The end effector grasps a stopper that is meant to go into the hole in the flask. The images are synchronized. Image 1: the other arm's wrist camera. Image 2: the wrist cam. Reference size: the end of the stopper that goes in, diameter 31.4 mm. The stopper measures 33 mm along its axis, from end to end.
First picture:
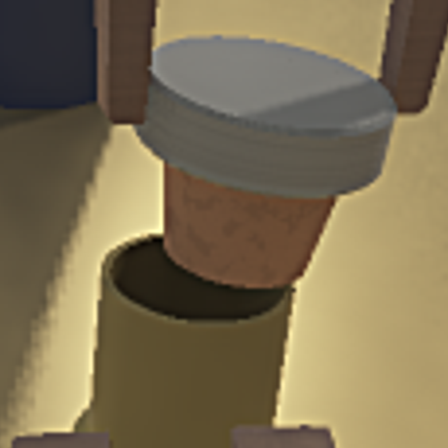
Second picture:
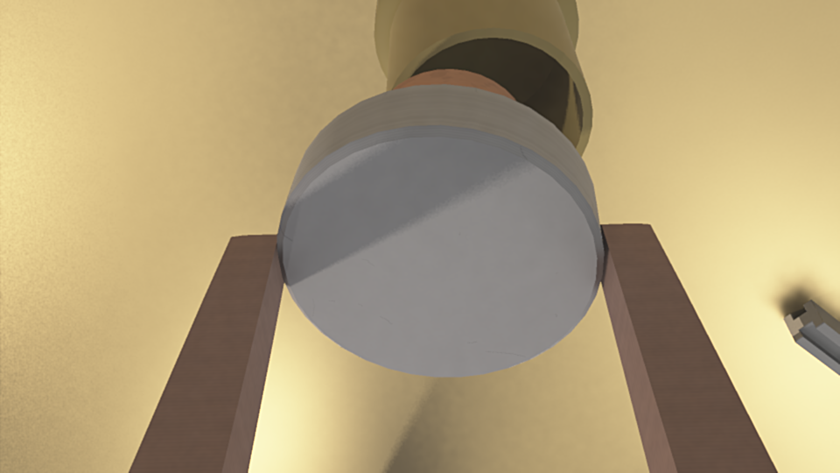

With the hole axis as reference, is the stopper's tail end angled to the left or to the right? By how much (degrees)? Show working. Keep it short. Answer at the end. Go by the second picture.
Leading end at [449, 141]
30 mm back along its center line: [438, 257]
If it were straight, that would be at [456, 254]
The difference has a component of 17.4 px to the left
At about 7.33 px/mm, that's 17.4 / 7.33 = 2.4 mm
Its tail end leans asin(2.4 / 30) = 5° that way, so its leading end points to the right
Answer: left, 5°
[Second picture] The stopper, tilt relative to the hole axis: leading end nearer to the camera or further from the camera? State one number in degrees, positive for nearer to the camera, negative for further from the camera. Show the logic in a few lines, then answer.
Leading end at [449, 141]
30 mm back along its center line: [438, 257]
If it were straight, that would be at [456, 254]
The difference has a component of 2.3 px further from the camera
At about 5.75 px/mm, that's 2.3 / 5.75 = 0.4 mm
Its tail end leans asin(0.4 / 30) = 1° that way, so its leading end points nearer to the camera
Answer: +1
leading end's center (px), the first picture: [235, 253]
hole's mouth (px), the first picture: [198, 277]
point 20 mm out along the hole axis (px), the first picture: [209, 175]
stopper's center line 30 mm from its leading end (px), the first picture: [267, 95]
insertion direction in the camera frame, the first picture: [-0.08, 0.82, 0.56]
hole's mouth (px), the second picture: [487, 126]
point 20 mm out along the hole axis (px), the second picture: [496, 193]
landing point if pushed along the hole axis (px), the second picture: [449, 127]
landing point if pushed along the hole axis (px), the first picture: [232, 275]
